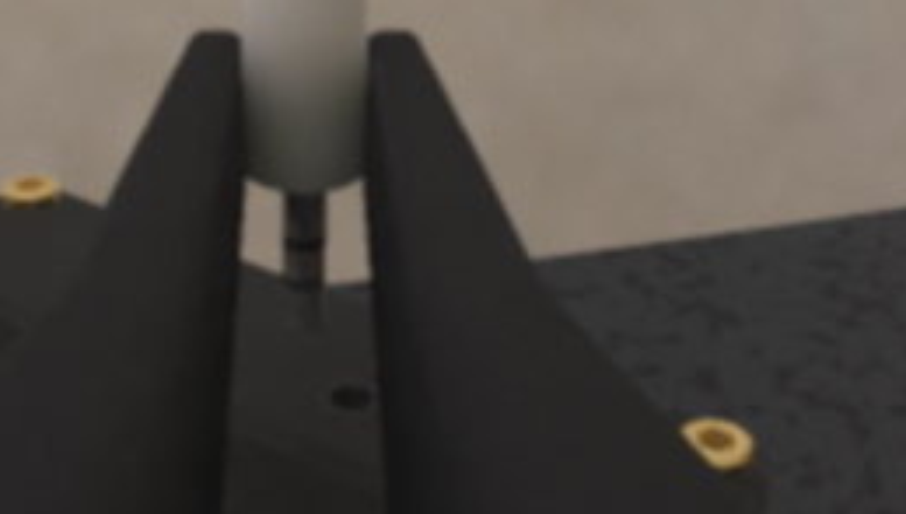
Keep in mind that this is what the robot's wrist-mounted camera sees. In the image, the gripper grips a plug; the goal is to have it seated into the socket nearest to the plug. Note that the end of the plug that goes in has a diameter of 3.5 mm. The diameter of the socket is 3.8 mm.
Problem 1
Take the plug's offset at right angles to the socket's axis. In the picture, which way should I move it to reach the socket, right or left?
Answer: right

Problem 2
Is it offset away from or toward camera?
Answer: Toward

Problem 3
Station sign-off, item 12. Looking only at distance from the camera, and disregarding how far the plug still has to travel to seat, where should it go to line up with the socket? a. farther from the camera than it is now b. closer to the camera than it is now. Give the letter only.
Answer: a

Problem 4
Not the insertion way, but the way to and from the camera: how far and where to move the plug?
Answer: 3 mm farther from the camera
